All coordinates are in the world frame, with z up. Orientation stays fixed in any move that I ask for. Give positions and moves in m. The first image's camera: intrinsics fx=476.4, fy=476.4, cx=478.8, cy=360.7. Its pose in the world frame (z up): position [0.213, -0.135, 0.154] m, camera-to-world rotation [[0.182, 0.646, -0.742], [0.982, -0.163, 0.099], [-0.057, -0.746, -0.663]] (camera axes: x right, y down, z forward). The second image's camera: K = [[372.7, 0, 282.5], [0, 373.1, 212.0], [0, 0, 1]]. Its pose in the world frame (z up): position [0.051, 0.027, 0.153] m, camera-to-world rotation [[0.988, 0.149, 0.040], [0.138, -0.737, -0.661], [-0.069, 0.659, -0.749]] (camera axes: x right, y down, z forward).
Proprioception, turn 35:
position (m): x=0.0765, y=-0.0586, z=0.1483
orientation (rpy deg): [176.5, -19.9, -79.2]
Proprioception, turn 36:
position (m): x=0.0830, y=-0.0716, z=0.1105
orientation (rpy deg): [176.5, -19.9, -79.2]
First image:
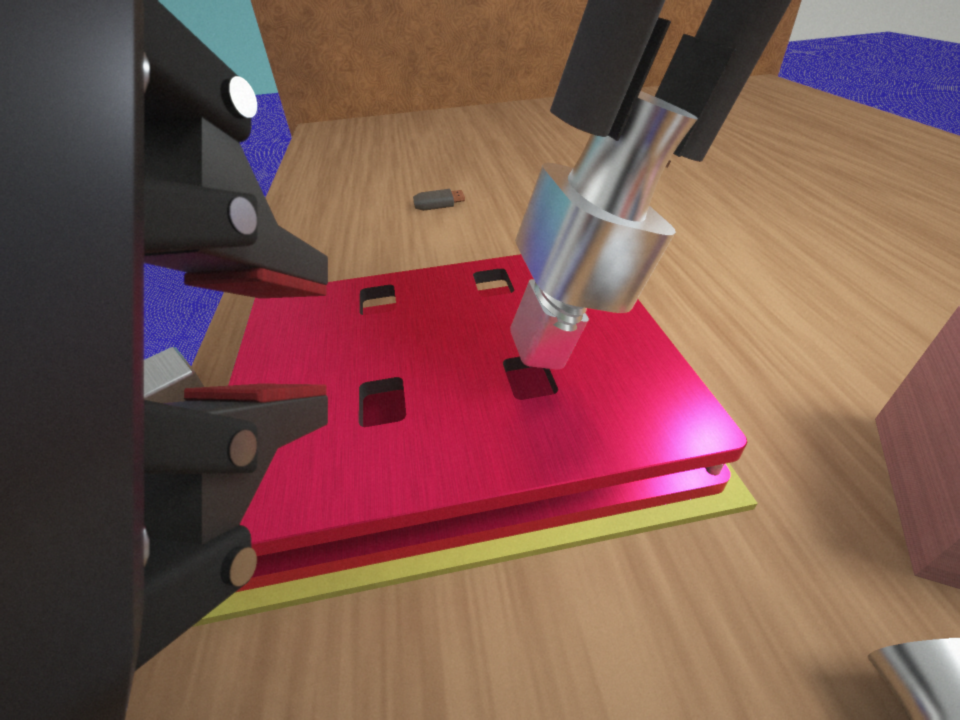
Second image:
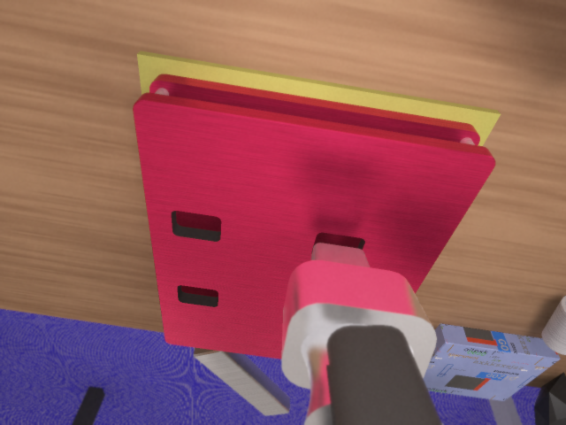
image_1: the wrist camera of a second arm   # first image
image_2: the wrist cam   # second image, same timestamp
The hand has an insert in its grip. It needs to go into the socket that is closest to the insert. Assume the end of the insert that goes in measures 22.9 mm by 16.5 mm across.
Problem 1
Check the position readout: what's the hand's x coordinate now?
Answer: 0.0830 m
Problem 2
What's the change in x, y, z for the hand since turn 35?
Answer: x=0.0065, y=-0.0130, z=-0.0378
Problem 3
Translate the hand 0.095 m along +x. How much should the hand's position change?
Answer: x=0.0950, y=0.0000, z=0.0000
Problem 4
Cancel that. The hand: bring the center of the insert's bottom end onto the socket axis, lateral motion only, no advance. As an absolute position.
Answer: x=0.0850, y=-0.0743, z=0.1105
